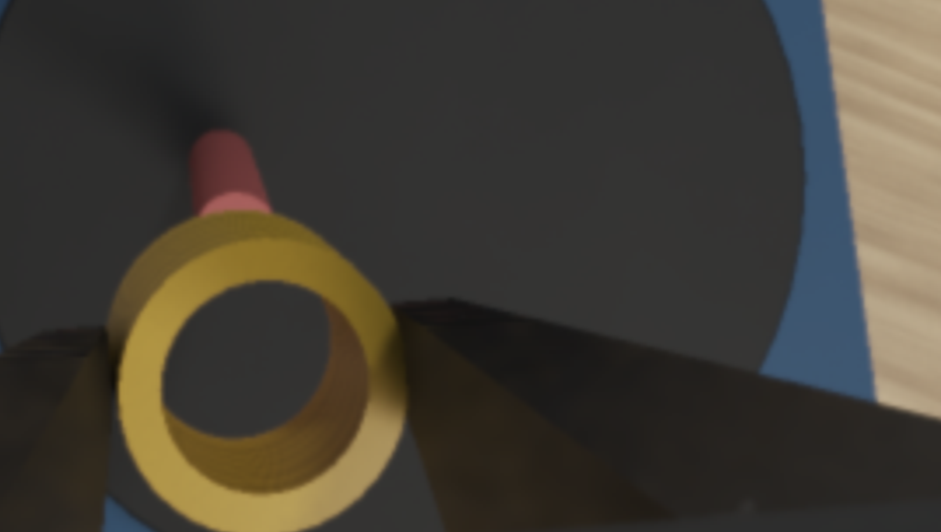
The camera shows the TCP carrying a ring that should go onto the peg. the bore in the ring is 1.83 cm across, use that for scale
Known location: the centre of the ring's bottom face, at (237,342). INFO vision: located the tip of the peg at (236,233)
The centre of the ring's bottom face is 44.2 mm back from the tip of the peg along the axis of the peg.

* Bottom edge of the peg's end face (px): (236,273)
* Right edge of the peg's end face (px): (276,233)
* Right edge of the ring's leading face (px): (366,337)
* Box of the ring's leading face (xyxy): [106, 209, 365, 475]
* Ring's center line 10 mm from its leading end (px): (254,369)
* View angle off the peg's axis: 12 degrees
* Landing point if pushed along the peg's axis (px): (221,244)
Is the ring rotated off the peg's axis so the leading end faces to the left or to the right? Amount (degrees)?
6 degrees left
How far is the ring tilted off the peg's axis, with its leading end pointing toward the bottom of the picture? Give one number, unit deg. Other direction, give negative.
1
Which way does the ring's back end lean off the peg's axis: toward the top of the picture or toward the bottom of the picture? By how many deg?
1 degree up
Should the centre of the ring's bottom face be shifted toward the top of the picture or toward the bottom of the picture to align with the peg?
Up
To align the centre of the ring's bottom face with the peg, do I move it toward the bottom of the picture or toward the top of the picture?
Up
